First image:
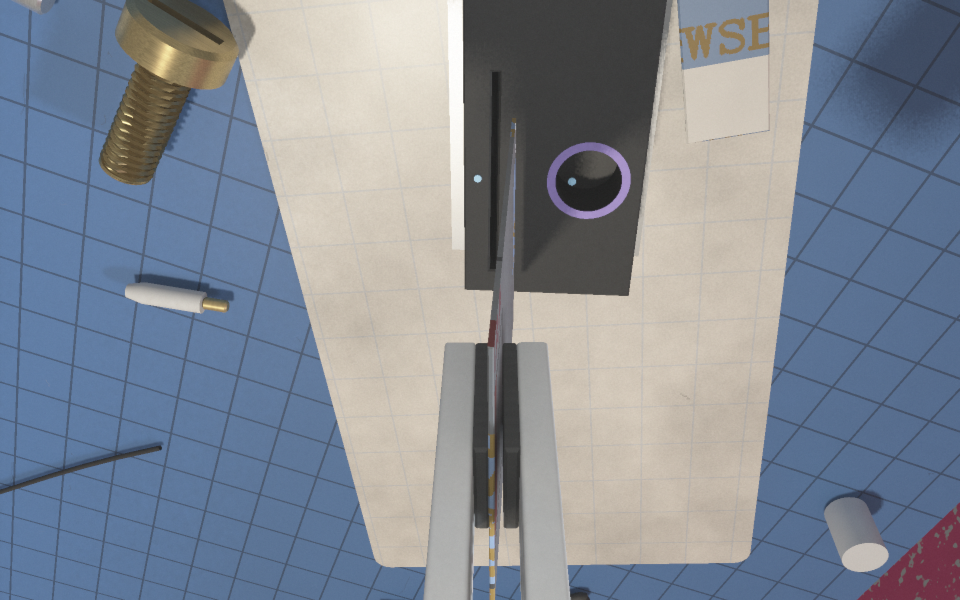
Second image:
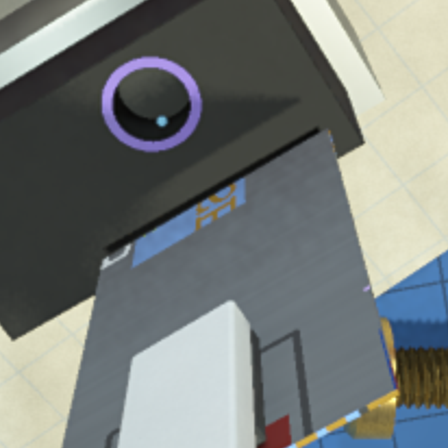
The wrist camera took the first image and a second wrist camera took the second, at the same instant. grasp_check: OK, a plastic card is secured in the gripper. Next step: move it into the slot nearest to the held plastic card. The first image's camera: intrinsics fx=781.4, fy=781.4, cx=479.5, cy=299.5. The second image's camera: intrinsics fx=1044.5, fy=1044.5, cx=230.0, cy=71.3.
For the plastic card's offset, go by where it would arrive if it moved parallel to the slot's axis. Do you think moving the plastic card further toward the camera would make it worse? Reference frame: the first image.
No
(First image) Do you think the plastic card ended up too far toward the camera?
No
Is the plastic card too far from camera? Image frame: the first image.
Yes
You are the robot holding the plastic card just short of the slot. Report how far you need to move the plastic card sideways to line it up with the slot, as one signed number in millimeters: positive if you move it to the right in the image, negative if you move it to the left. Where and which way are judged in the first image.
-6 mm
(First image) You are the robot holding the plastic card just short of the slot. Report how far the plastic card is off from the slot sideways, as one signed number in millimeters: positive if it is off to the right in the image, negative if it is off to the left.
+6 mm
